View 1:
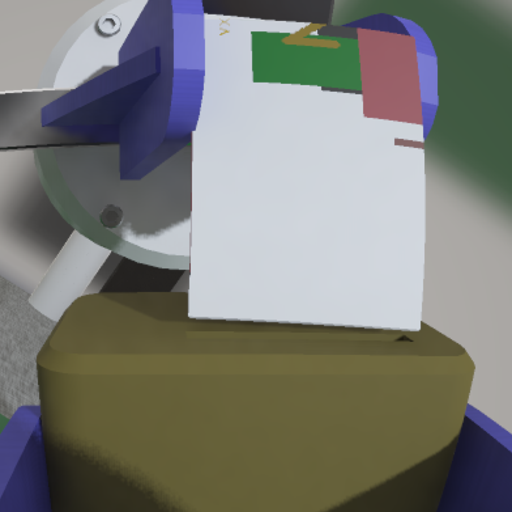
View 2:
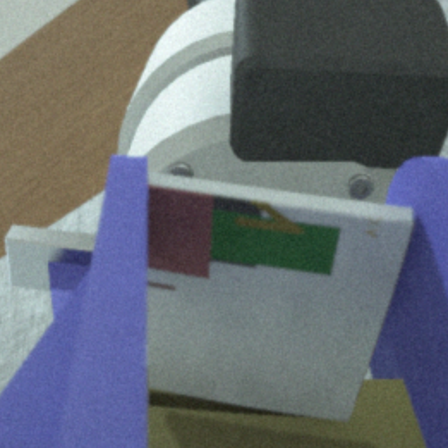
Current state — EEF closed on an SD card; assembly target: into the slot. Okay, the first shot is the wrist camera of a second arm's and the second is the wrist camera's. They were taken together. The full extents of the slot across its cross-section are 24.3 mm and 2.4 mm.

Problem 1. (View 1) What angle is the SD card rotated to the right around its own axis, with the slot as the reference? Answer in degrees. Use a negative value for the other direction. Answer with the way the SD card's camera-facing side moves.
-8
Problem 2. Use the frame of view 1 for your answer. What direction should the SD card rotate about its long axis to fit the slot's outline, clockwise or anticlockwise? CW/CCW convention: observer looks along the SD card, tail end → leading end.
Anticlockwise
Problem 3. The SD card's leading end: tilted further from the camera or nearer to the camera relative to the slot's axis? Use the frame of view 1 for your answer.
Nearer
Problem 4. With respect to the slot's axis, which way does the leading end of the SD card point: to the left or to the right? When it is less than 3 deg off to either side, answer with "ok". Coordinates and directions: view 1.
ok
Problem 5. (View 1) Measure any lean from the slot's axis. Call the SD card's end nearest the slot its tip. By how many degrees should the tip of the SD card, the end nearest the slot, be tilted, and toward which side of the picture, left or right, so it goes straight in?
2° to the left
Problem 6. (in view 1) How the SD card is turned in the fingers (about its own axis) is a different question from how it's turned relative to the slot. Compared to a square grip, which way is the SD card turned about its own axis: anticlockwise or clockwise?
Clockwise
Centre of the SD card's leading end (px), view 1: [306, 323]
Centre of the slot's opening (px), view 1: [304, 335]
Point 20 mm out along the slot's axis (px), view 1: [315, 134]
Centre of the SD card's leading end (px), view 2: [249, 400]
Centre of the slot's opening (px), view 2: [249, 406]
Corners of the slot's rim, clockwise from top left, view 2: [149, 391], [347, 404], [349, 418], [146, 405]
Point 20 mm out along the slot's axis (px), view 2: [269, 276]
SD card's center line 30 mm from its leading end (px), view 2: [275, 214]
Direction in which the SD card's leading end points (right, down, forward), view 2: [0.03, 0.85, 0.53]
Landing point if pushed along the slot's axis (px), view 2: [248, 407]
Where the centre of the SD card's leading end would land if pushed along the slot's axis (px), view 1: [305, 335]
